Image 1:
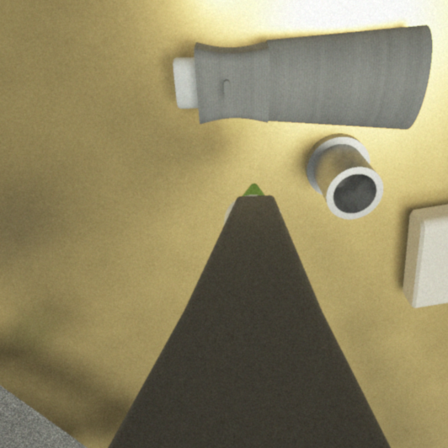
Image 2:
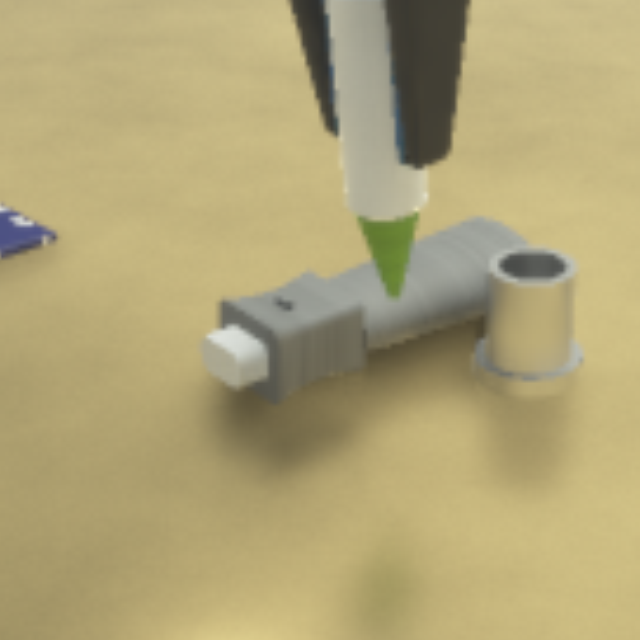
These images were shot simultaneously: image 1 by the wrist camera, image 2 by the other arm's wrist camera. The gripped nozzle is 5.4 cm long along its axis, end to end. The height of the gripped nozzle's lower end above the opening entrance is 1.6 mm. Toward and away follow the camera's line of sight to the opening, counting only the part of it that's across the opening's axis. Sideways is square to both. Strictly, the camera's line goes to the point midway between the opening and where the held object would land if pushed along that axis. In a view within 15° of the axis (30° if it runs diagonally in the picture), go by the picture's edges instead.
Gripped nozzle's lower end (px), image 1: (254, 186)
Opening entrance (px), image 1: (354, 194)
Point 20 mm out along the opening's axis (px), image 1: (379, 233)
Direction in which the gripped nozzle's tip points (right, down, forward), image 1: [0.00, -0.55, 0.83]
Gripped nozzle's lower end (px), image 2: (394, 295)
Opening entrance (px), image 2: (532, 265)
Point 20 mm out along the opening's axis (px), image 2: (537, 161)
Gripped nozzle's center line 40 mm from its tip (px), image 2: (376, 69)
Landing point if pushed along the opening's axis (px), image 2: (394, 304)
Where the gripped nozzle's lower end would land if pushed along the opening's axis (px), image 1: (253, 184)
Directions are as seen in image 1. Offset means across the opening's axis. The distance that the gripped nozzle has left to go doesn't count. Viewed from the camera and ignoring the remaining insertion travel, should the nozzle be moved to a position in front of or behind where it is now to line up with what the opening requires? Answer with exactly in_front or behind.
behind
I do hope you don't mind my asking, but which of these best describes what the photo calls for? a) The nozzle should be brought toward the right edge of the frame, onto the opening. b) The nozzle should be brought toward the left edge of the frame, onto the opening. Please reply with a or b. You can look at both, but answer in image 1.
a
